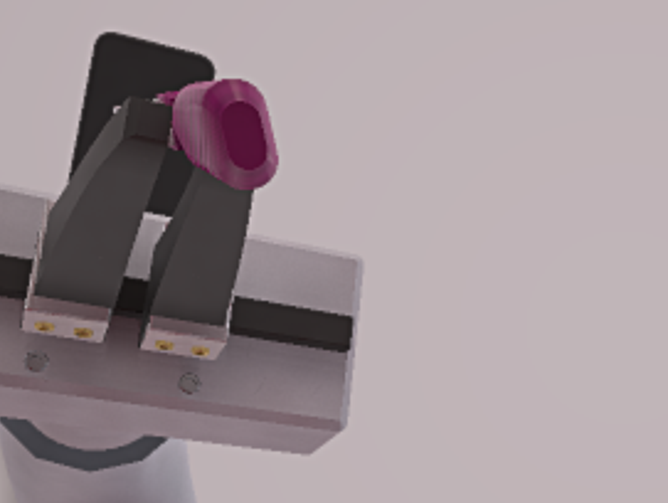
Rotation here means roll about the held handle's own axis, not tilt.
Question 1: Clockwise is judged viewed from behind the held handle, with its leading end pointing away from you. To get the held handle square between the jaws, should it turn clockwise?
no
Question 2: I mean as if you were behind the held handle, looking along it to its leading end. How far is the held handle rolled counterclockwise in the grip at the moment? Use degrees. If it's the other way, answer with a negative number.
-24.1
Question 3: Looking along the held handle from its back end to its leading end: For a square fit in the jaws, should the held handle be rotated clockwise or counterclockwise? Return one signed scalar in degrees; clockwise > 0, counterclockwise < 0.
-24.1
